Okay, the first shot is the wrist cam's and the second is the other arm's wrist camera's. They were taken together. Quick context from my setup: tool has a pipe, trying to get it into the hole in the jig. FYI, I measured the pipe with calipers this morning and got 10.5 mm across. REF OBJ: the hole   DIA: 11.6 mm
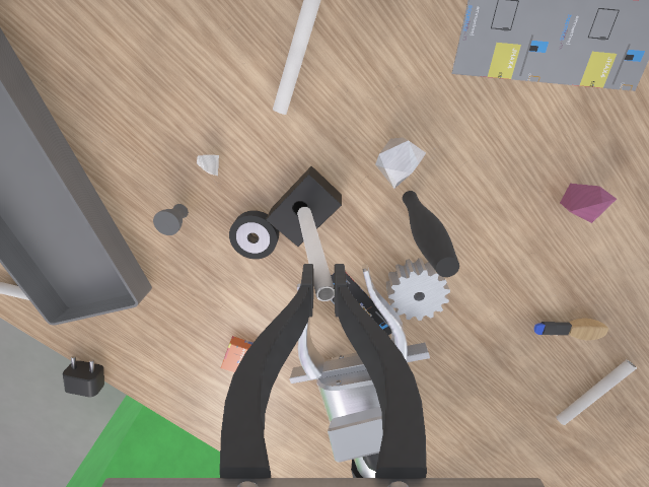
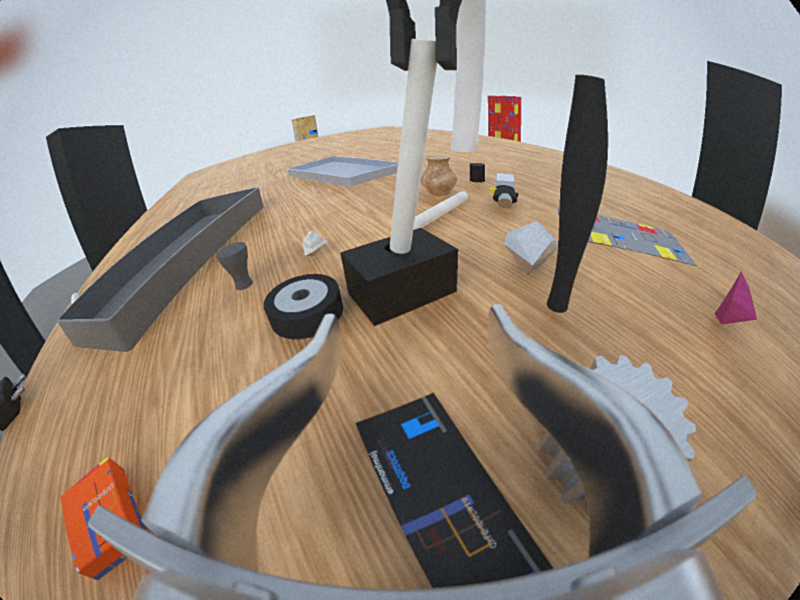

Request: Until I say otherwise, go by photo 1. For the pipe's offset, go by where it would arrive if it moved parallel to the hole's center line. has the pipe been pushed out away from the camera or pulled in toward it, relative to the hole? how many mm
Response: pushed out away from the camera, 2.1 mm

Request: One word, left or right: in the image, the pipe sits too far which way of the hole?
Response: right

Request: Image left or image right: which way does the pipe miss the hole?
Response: Image right

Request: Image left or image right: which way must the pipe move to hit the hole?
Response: Image left

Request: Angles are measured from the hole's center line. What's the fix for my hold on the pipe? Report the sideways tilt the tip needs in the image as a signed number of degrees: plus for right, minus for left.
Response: 13°

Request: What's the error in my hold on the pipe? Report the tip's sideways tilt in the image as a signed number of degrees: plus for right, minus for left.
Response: -13°

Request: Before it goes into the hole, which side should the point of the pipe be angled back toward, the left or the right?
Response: It should be angled back toward the right.

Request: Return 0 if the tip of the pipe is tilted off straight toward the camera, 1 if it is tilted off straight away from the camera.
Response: 0

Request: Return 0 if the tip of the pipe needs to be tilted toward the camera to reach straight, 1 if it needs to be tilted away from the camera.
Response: 1
